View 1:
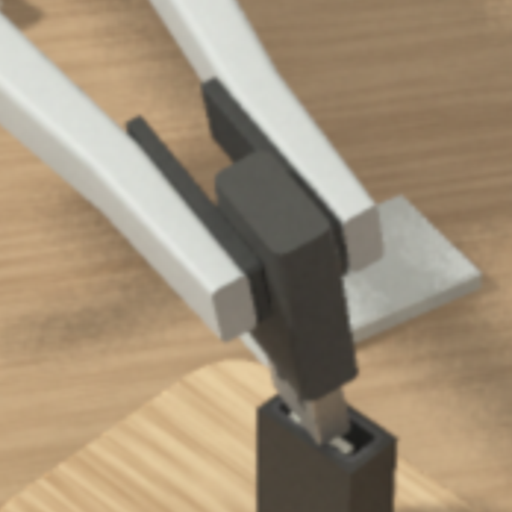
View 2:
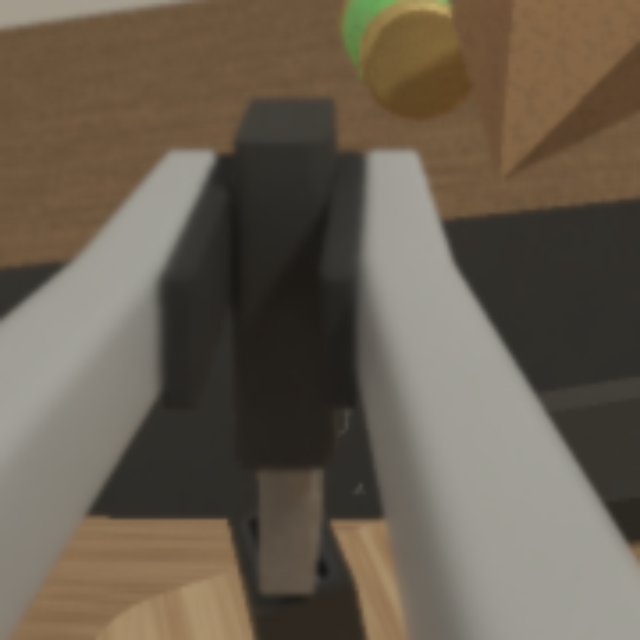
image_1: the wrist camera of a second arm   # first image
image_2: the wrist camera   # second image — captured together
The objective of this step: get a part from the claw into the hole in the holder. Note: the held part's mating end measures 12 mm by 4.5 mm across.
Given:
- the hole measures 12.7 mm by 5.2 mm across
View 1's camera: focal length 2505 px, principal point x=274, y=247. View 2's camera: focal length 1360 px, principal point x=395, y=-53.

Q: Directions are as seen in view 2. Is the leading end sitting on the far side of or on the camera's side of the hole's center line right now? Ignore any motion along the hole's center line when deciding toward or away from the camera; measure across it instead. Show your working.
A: View 2: leading end at x=292, y=555, hole at x=287, y=547
View 1: leading end at x=311, y=408, hole at x=326, y=422
Let g be the gap along the axis, d the offset away from view 2's camera, and s the offset to the right in view 2
s ≈ 0.3 mm
In view 2 it looks -0.7 mm out along the axis: 0.85 g + 0.52 d = -0.7
In view 1 it looks 1.7 mm out along the axis: 0.7 g - 0.52 d - 0.49 s = 1.7
Solving: g = 0.7 mm, d = -2.6 mm
So: camera's side
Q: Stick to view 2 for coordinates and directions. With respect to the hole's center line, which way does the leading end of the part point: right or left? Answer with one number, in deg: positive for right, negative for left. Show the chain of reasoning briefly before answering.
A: Leading end at x=292, y=555
30 mm back along its center line: x=288, y=223
If it were straight, that would be at x=223, y=234
The difference has a component of 65.8 px right
At about 11.95 px/mm, that's 65.8 / 11.95 = 5.5 mm
Its top leans asin(5.5 / 30) = 11° that way, so its leading end points left
So: -11
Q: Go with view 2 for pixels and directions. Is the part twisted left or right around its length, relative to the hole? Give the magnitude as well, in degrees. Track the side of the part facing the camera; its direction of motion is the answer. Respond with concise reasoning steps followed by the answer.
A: Across its leading end, its midline runs from x=266, y=555 to x=318, y=555
Matched to the hole, that would run from x=267, y=559 to x=317, y=551
So it's rolled about 16° left
So: 16 deg left
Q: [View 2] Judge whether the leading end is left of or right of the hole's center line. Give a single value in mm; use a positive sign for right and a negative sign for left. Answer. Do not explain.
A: 0.3
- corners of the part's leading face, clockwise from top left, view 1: x=272, y=386, x=302, y=369, x=351, y=430, x=320, y=448
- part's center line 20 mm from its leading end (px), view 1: x=291, y=307
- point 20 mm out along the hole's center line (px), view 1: x=329, y=306
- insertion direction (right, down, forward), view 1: [-0.01, 0.75, 0.67]
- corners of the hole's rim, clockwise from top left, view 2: x=247, y=520, x=301, y=502, x=331, y=576, x=272, y=596
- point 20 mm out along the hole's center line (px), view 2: x=243, y=340
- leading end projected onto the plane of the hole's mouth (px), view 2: x=294, y=562
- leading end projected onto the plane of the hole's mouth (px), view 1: x=311, y=412
